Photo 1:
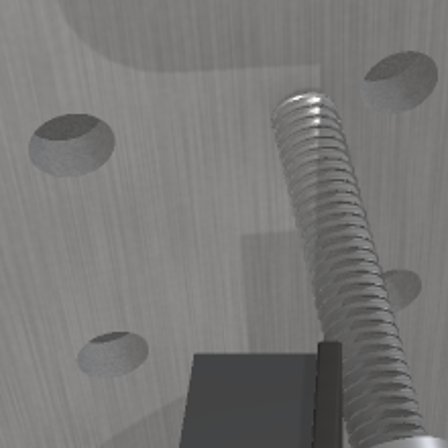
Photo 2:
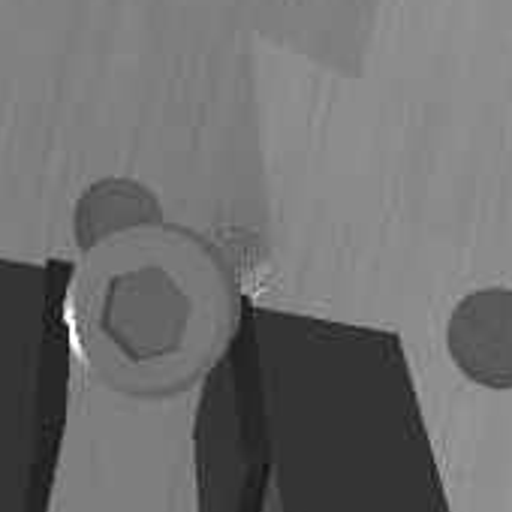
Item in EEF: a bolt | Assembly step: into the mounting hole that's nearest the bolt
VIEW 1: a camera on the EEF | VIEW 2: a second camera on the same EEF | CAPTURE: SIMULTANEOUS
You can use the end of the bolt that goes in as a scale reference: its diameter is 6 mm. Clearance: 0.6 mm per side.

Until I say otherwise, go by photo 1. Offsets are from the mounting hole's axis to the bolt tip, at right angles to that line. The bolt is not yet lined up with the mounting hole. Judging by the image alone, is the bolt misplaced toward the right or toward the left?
Toward the left
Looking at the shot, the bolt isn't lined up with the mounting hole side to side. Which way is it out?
Left
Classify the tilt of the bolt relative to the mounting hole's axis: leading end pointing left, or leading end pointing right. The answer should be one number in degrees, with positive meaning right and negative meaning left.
6.4
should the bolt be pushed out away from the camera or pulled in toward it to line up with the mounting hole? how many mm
pushed out away from the camera, 3 mm
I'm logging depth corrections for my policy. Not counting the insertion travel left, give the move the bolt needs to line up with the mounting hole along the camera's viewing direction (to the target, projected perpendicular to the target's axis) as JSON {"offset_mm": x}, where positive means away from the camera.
{"offset_mm": 3}
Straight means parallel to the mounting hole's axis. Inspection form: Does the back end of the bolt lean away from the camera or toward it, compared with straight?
The back end leans 7.2° away from the camera.
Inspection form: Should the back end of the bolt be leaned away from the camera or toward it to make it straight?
The back end should be leaned 7.2° toward the camera.
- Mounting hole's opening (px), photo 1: (399, 83)
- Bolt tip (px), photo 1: (303, 113)
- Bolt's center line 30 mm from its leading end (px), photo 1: (383, 420)
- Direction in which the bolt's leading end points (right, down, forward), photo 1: [-0.23, -0.83, 0.51]
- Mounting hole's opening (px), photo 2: (118, 225)
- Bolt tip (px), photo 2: (230, 265)
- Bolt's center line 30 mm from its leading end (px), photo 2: (170, 298)
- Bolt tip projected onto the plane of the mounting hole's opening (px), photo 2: (234, 261)
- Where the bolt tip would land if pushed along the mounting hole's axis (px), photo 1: (299, 101)
